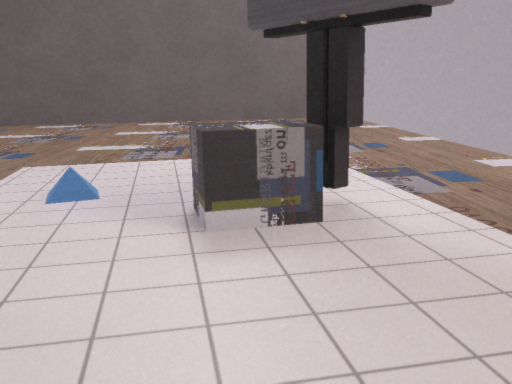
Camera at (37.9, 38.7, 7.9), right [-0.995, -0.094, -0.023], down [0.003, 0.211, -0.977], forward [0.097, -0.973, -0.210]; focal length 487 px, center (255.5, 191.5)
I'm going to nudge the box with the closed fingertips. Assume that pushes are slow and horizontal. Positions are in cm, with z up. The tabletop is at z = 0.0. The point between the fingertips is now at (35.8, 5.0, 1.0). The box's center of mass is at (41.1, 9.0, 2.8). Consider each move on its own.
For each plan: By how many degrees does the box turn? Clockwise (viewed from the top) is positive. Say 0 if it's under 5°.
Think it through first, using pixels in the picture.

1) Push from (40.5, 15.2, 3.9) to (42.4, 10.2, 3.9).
Center of mass: (252, 170)
Path: (251, 169) to (227, 155)
Looking along the push, its line passes 1.7 cm left of the center of mass.
Pushing on the left turns it clockwise.
Answer: 24

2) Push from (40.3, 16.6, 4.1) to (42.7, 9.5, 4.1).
Center of mass: (252, 170)
Path: (251, 171) to (223, 151)
Looking along the push, its line passes 1.8 cm left of the center of mass.
Pushing on the left turns it clockwise.
Answer: 31

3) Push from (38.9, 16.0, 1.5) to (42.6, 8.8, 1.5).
Center of mass: (252, 170)
Path: (283, 221) to (228, 190)
Looking along the push, its line passes 1.3 cm left of the center of mass.
Pushing on the left turns it clockwise.
Answer: 44

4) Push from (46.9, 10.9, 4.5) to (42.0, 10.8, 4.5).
Center of mass: (252, 170)
Path: (150, 148) to (233, 147)
Looking along the push, its line passes 1.8 cm right of the center of mass.
Pushing on the right turns it counterclockwise.
Answer: -24

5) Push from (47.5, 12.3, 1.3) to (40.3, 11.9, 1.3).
Center of mass: (252, 170)
Path: (135, 206) to (261, 204)
Looking along the push, its line passes 3.0 cm right of the center of mass.
Pushing on the right turns it counterclockwise.
Answer: -39

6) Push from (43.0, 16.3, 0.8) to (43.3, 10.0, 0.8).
Center of mass: (252, 170)
Path: (199, 236) to (215, 206)
Looking along the push, its line passes 2.3 cm left of the center of mass.
Pushing on the left turns it clockwise.
Answer: 32
